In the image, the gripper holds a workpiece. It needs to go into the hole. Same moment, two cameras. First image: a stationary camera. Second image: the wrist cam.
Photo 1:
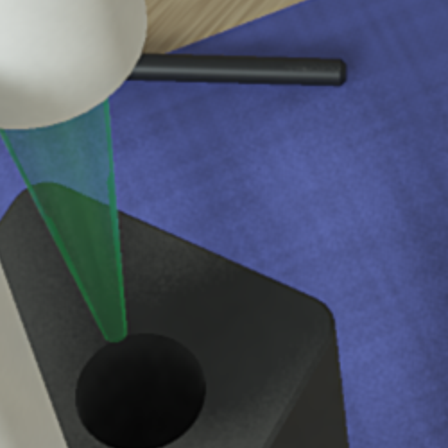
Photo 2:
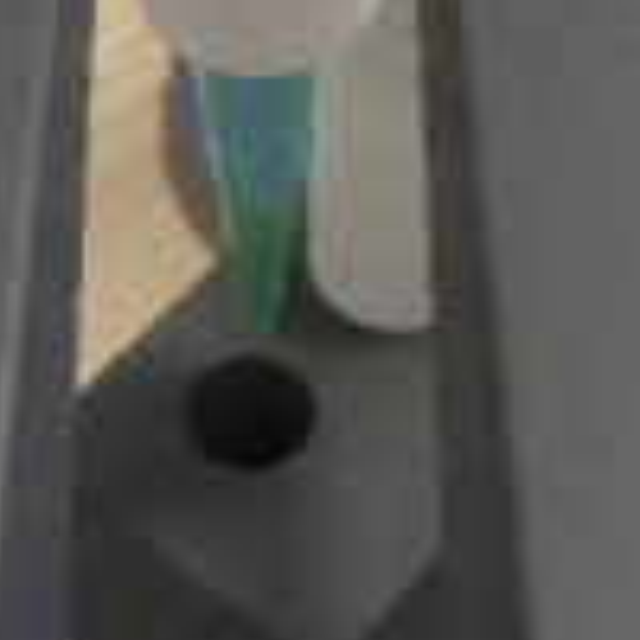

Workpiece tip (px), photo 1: (115, 332)
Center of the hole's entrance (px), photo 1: (140, 392)
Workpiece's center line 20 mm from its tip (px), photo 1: (82, 219)
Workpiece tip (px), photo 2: (257, 338)
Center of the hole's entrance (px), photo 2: (249, 412)
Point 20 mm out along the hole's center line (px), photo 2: (249, 293)
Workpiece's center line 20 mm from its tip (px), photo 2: (257, 206)
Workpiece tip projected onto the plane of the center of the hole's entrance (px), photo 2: (257, 412)
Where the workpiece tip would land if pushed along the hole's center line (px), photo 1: (133, 394)
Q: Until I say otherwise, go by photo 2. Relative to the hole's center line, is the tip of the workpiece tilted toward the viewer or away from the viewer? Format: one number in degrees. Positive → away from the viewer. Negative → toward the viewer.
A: 1
